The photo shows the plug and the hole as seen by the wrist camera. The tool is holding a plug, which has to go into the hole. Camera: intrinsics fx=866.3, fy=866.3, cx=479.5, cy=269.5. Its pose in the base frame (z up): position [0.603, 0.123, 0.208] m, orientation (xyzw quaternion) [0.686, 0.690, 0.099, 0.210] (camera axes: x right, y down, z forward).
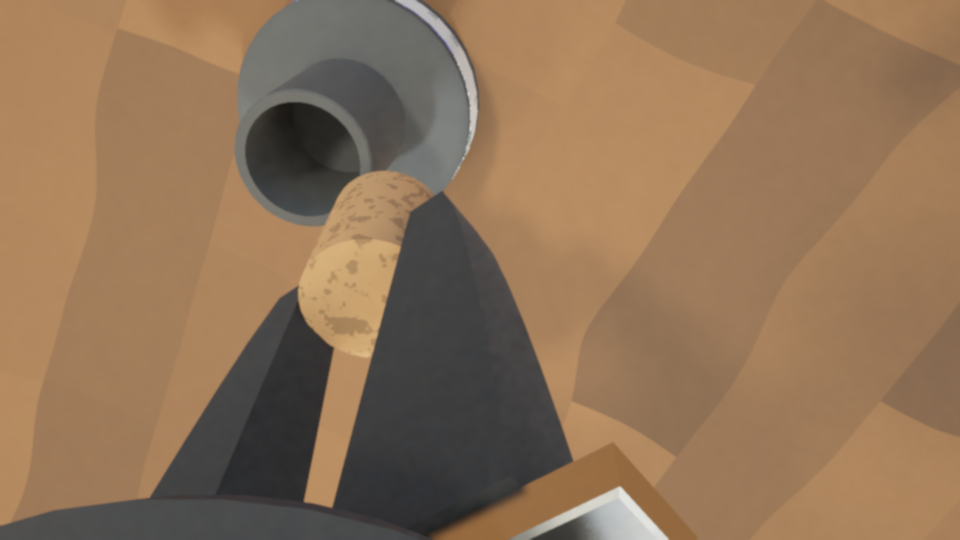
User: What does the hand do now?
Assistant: Swing the plug's back end 7.5° left and 7.6° up in the image, pivoting on its leading end. Move the plug 17.7 mm left and 10.8 mm up in the image. Then push it straight in.
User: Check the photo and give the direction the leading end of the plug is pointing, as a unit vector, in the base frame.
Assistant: [-0.14, -0.13, -0.98]
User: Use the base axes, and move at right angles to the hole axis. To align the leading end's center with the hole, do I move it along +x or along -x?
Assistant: -x
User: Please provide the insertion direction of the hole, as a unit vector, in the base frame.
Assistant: [0.00, 0.00, -1.00]
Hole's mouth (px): [302, 160]
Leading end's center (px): [388, 220]
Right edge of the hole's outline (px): [360, 163]
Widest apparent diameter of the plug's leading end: 110 px
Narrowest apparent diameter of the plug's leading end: 94 px
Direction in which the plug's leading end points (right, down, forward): [0.02, -0.54, 0.84]
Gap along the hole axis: 2.2 mm
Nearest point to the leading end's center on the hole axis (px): [298, 164]
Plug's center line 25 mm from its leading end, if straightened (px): [353, 273]
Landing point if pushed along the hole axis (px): [391, 216]
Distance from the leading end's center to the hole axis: 20.7 mm
